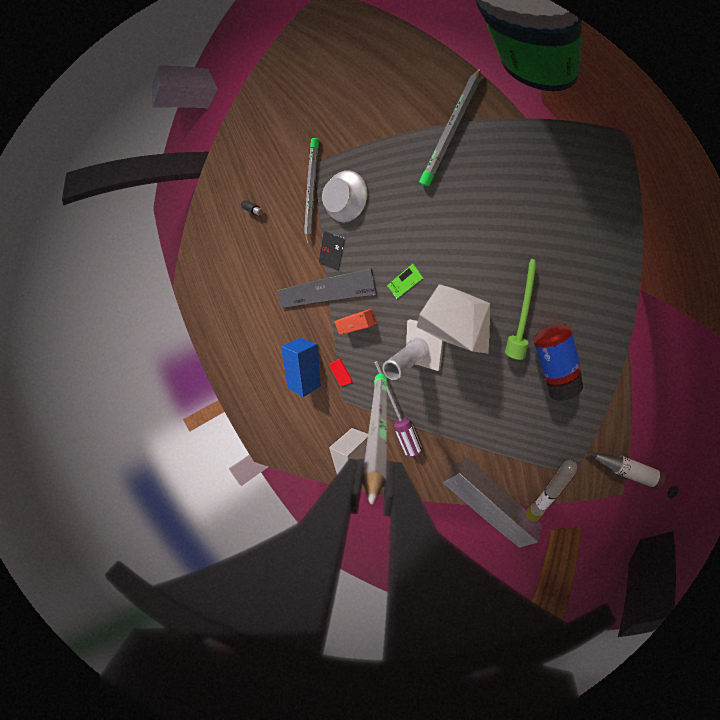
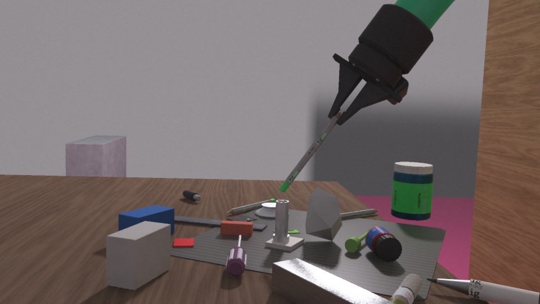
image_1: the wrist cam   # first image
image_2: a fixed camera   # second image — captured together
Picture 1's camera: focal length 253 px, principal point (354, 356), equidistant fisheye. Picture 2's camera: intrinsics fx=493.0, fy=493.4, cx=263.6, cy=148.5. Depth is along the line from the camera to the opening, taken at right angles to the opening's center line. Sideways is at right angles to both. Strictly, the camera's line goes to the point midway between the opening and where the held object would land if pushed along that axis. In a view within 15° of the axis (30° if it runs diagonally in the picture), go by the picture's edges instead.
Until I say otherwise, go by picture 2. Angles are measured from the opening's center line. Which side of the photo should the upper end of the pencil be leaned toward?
The left.

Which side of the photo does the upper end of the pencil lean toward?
The right.

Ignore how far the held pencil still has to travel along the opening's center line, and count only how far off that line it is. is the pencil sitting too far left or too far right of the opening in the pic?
too far left

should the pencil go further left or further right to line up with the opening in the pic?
further right
